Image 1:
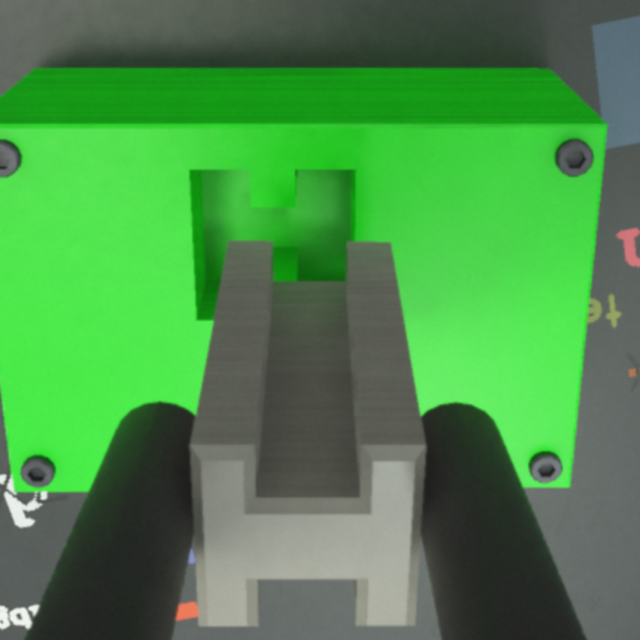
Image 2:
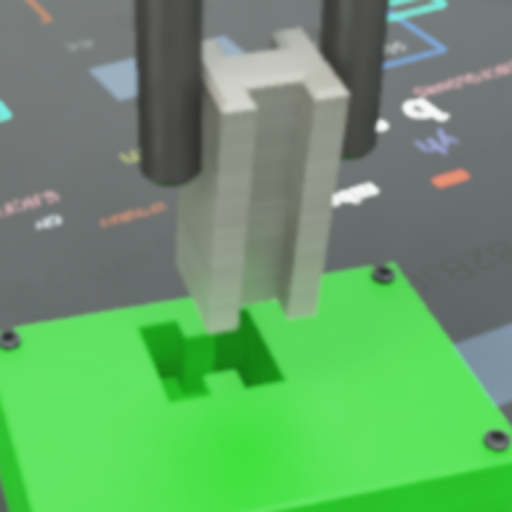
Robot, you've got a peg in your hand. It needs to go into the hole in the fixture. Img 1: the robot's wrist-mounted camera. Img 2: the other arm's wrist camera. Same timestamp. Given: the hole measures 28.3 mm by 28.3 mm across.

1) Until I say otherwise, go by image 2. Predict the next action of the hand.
Swing the peg's back end 2 degrees further from the camera, pivoting on its tip. Move the peg 6.9 mm to the left. Then slide it straight in.
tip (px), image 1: [309, 309]
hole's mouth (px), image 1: [273, 247]
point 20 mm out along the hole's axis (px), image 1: [269, 293]
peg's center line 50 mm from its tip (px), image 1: [307, 511]
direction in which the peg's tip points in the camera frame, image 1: [-0.02, -0.40, 0.92]
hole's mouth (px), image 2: [209, 353]
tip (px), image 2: [244, 292]
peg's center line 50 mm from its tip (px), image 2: [262, 92]
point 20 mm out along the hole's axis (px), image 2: [213, 285]
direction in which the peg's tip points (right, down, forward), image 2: [0.00, 0.68, 0.73]
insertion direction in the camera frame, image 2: [0.01, 0.71, 0.70]
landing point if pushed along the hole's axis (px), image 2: [239, 357]
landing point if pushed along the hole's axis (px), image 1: [309, 264]
